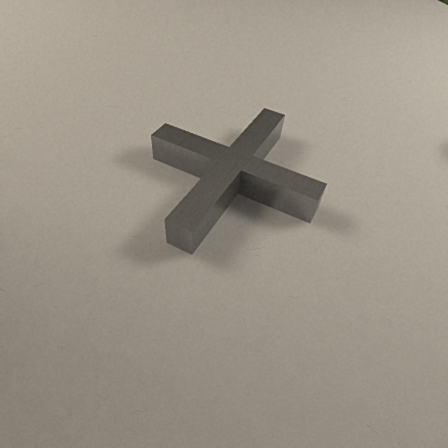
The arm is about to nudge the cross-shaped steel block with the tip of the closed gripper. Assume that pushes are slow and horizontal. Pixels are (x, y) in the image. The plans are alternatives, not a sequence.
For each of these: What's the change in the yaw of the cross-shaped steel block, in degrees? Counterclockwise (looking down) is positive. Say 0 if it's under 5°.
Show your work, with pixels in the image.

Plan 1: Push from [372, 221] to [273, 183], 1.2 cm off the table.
Center of mass: [233, 170]
Looking along the push, its line passes 0.2 cm right of the center of mass.
That leaves almost no lever to turn it.
Answer: 0

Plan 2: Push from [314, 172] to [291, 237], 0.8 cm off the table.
Center of mass: [233, 170]
Looking along the push, its line passes 5.7 cm left of the center of mass.
Pushing on the left turns it clockwise.
Answer: -34

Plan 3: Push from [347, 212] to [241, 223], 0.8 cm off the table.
Center of mass: [233, 170]
Looking along the push, its line passes 5.0 cm left of the center of mass.
Pushing on the left turns it clockwise.
Answer: -38

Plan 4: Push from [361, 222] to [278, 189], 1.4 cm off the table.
Center of mass: [233, 170]
Looking along the push, its line passes 0.4 cm left of the center of mass.
That leaves almost no lever to turn it.
Answer: 0

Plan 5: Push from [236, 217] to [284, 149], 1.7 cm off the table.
Center of mass: [233, 170]
Looking along the push, its line passes 2.5 cm right of the center of mass.
Pushing on the right turns it counterclockwise.
Answer: 39

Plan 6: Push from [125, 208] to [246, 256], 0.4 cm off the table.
Center of mass: [233, 170]
Looking along the push, its line passes 6.5 cm right of the center of mass.
Pushing on the right turns it counterclockwise.
Answer: 38

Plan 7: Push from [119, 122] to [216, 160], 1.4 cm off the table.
Center of mass: [233, 170]
The line of the push goes through the center of mass.
That leaves almost no lever to turn it.
Answer: 0

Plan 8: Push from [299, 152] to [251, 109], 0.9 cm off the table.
Center of mass: [233, 170]
Looking along the push, its line passes 6.3 cm right of the center of mass.
Pushing on the right turns it counterclockwise.
Answer: 18
